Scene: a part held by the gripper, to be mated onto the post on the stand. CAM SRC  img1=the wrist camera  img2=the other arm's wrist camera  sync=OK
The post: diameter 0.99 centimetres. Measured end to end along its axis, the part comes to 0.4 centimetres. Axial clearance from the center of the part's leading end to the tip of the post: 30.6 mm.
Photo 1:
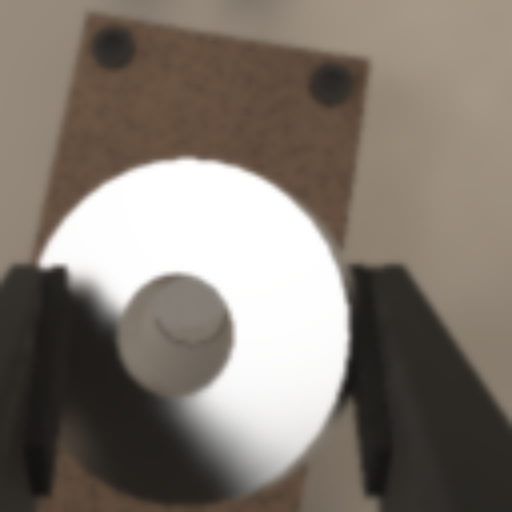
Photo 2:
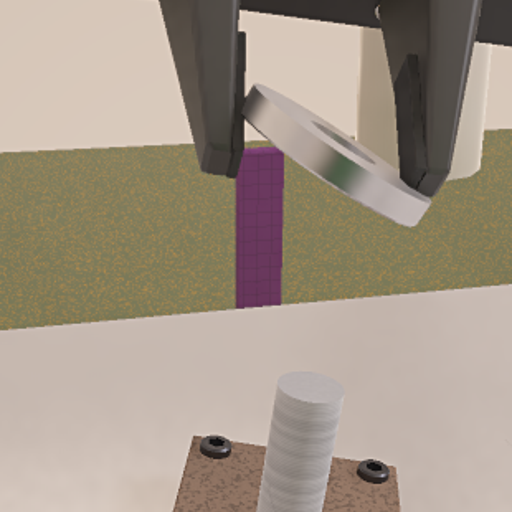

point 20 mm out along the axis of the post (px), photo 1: (182, 265)
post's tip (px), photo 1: (186, 283)
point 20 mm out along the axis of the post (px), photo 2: (334, 257)
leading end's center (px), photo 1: (197, 335)
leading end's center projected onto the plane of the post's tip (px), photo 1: (199, 347)
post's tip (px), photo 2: (311, 386)
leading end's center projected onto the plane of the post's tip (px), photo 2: (294, 363)
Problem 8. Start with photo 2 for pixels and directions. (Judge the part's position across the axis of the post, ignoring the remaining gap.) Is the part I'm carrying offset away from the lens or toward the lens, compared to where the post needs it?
It's offset away from the lens.
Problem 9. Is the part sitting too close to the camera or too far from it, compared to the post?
Too far
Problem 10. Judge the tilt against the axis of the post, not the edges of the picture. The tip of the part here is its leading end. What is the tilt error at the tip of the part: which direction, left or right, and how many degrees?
Left, 24°
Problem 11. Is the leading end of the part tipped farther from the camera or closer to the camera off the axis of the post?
closer
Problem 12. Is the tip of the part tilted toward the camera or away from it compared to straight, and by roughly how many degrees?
Toward the camera, 7°
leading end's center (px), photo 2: (327, 167)
